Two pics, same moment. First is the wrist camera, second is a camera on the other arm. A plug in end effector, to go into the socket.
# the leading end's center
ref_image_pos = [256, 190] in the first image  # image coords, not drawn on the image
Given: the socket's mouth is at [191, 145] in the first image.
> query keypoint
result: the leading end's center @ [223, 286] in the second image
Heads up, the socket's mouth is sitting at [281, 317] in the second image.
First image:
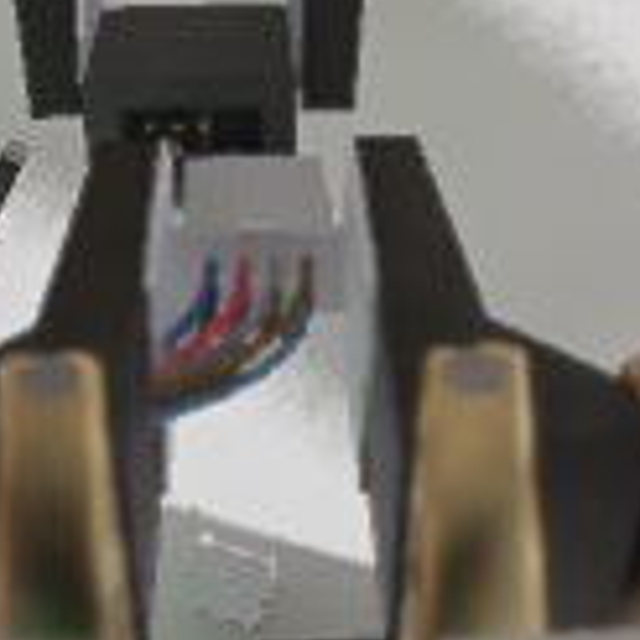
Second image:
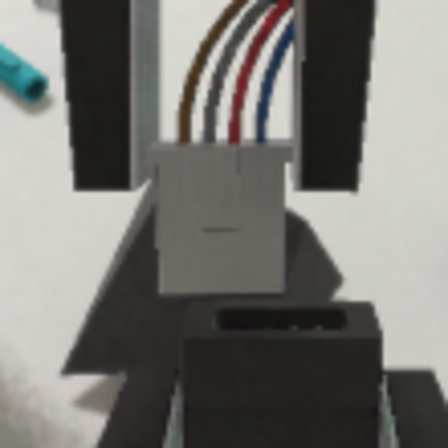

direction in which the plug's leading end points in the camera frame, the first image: [-0.02, -0.54, 0.84]
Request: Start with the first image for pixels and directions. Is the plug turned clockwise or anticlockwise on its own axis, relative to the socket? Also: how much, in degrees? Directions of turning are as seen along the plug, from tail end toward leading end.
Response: 0°
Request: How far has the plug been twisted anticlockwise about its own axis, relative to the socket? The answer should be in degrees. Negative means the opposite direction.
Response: 0
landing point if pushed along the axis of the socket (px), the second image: [224, 308]
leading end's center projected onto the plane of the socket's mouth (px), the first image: [255, 178]
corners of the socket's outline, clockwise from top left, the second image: [217, 308], [344, 308], [349, 329], [212, 329]
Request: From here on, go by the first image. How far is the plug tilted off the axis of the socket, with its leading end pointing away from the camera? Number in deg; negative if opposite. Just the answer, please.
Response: 0
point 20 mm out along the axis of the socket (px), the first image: [186, 237]
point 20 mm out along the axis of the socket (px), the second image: [281, 149]
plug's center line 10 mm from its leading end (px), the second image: [222, 206]
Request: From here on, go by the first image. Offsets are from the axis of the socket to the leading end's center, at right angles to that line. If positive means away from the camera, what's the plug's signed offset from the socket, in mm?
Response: +4.1 mm
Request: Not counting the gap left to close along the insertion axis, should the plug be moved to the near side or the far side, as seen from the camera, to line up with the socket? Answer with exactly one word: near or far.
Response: near
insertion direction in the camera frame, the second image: [0.00, 0.91, 0.42]
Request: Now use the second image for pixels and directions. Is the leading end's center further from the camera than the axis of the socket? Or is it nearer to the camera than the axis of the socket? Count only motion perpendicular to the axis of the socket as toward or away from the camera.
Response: further
